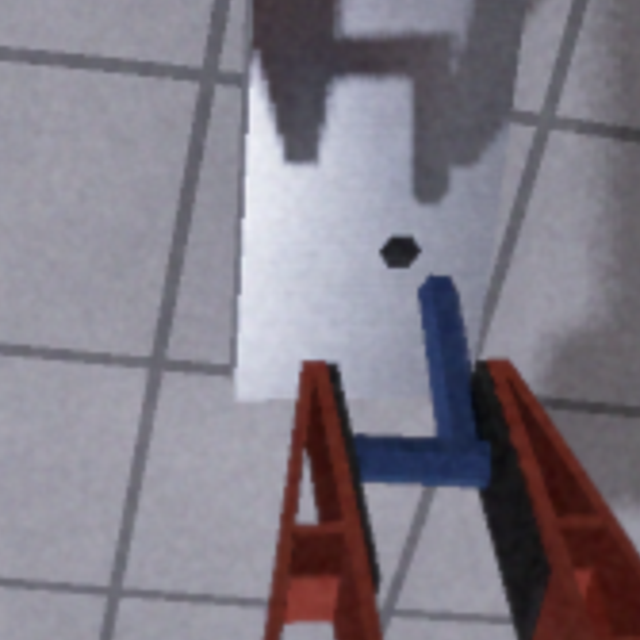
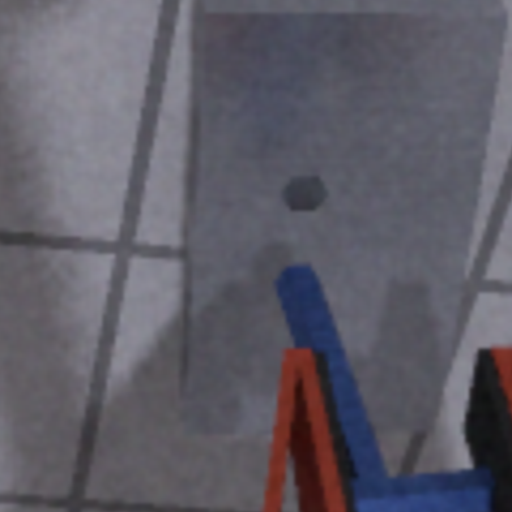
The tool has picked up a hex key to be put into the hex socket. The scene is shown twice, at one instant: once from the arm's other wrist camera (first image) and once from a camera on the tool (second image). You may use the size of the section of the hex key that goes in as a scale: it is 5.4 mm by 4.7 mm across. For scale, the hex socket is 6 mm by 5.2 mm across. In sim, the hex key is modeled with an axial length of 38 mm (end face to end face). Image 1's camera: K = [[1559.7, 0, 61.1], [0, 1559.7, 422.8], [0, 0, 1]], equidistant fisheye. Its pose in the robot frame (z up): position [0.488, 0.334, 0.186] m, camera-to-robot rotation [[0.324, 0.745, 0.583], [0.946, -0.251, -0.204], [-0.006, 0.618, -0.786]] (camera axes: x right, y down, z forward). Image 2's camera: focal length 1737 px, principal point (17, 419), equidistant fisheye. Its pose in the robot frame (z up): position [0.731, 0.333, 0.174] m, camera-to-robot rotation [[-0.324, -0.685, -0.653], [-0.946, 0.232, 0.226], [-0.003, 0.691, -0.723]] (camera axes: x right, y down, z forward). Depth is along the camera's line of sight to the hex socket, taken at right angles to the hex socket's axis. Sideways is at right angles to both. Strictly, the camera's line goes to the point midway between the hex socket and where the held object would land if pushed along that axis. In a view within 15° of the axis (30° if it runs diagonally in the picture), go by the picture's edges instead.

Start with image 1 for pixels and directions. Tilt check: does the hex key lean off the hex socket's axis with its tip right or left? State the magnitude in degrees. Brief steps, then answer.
Tip at (437, 289)
30 mm back along its center line: (459, 434)
If it were straight, that would be at (487, 436)
The difference has a component of 26.0 px left
At about 8.84 px/mm, that's 26.0 / 8.84 = 2.9 mm
Its tail end leans asin(2.9 / 30) = 6° that way, so its tip points right
Answer: 6° right
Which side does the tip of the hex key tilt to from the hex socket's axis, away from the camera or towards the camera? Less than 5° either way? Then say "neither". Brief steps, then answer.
Tip at (437, 289)
30 mm back along its center line: (459, 434)
If it were straight, that would be at (487, 436)
The difference has a component of 9.3 px towards the camera
At about 6.74 px/mm, that's 9.3 / 6.74 = 1.4 mm
Its tail end leans asin(1.4 / 30) = 3° that way, so its tip points away from the camera
Answer: neither
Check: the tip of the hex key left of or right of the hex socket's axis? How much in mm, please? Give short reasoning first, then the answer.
Tip at (437, 289), hex socket at (400, 251)
Gap along the axis ≈ 13.0 mm
Pushed straight in, it lands at (419, 236)
Its miss has a component of 23.0 px right
Scale that way ≈ 7.37 px/mm
Offset = 23.0 / 7.37 = 3.1 mm
Answer: 3.1 mm right
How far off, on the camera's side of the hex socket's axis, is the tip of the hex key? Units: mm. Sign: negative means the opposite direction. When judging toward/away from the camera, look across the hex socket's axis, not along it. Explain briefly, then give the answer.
Image 1: tip at (437, 289), hex socket at (400, 251)
Image 2: tip at (295, 279), hex socket at (304, 193)
Let g be the gap along the axis, d the offset away from image 1's camera, and s the offset to the right in image 1
s ≈ 3.1 mm
In image 1 it looks 6.0 mm out along the axis: 0.56 g + 0.83 d - 0.01 s = 6.0
In image 2 it looks 9.2 mm out along the axis: 0.61 g - 0.79 d + 0.1 s = 9.2
Solving: g = 12.8 mm, d = -1.4 mm
Answer: 1.4
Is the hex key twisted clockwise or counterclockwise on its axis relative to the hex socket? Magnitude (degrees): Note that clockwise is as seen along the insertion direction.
0°
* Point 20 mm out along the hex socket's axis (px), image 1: (427, 336)
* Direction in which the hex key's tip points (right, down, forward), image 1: [0.11, -0.61, 0.78]
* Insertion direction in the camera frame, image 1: [0.01, -0.62, 0.79]
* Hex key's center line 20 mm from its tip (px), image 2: (337, 400)
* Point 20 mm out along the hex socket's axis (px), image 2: (326, 302)
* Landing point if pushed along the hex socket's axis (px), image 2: (283, 210)
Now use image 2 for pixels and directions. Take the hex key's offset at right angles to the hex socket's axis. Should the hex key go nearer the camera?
Yes
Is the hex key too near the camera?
No
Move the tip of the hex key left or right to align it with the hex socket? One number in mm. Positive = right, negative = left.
2.9
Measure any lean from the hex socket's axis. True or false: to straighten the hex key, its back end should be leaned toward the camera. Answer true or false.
true
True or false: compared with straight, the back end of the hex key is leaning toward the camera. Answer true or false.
false
